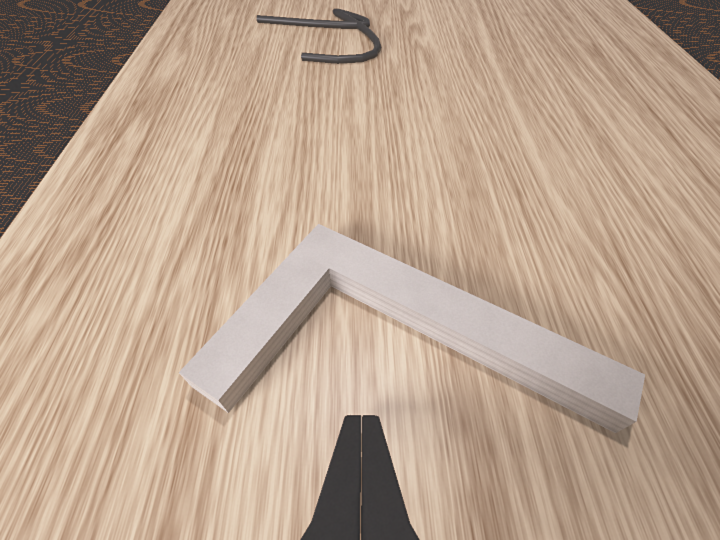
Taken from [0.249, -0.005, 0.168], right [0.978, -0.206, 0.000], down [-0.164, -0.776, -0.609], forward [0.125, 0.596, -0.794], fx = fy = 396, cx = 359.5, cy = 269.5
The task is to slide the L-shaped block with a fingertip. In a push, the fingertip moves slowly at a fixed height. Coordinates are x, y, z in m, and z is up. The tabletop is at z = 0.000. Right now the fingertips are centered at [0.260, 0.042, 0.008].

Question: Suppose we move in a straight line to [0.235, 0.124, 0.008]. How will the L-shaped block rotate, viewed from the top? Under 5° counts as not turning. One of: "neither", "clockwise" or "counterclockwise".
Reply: clockwise
